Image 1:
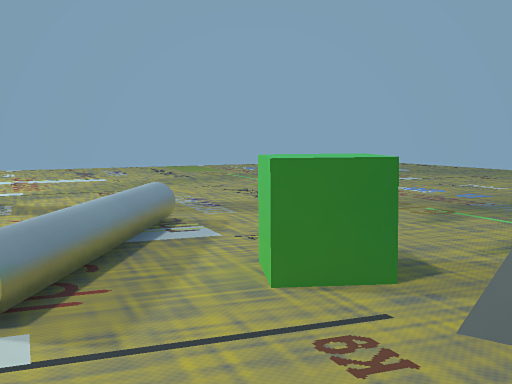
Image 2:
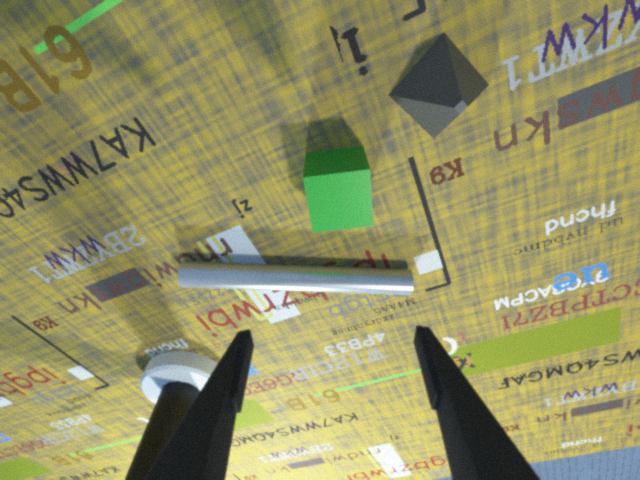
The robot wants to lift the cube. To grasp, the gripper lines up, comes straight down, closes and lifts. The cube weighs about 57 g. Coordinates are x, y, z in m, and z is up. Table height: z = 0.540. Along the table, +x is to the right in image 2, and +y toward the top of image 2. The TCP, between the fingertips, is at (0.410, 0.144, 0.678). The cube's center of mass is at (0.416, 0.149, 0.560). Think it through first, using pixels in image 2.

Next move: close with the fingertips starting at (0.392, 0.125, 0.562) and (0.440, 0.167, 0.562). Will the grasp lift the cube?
Open fingertips: (302, 221) and (375, 164)
Their height above the table: 0.022 m
Way in: clear.
The fingers overlap it by 0.018 m from their tips.
Width at the pads: 0.052 m
Once gripped, the pads press on it about 10° from head-on.
Weight: about 57 g
Center of mass: (338, 188), 0.003 m horizontally from the middle of where it's gripped
The pads can hold that.
Answer: Yes
